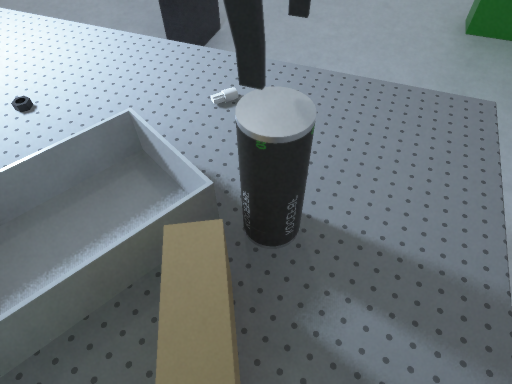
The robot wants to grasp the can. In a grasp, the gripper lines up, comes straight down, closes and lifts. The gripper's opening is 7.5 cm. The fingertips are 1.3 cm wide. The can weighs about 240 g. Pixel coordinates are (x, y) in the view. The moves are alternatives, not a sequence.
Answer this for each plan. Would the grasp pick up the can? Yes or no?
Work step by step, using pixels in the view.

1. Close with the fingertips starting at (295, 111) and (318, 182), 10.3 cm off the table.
Way in: clear.
The fingers overlap it by 3.1 cm from their tips.
They only catch its edge, so the first finger pushes it aside.
Answer: No

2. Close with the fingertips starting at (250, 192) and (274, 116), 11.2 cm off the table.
Way in: a finger hits the can at (267, 90).
Answer: No

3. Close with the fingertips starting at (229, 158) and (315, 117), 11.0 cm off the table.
Way in: clear.
The fingers overlap it by 2.4 cm from their tips.
Width at the pads: 5.2 cm
Once gripped, the pads press on it head-on.
Weight: about 240 g
Center of mass: (273, 177), 0.0 cm horizontally from the middle of where it's gripped
The pads can hold that.
Answer: Yes
